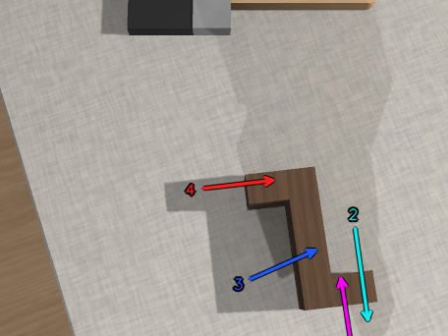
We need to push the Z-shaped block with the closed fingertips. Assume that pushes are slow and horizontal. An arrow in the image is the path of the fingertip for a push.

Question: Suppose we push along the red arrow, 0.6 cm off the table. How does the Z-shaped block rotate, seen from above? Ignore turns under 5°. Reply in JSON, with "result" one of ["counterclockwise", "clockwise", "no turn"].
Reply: {"result": "clockwise"}
